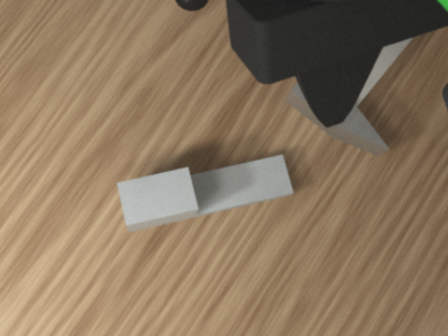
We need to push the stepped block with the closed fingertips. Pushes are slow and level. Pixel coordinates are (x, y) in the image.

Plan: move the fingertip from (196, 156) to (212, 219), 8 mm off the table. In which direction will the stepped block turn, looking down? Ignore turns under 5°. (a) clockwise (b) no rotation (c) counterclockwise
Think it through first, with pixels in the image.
In the image, it goes mostly down.
The center of mass is at (182, 196).
The push's line passes right of the center of mass.
Pushing down, right of the center of mass, turns it clockwise.
Answer: a
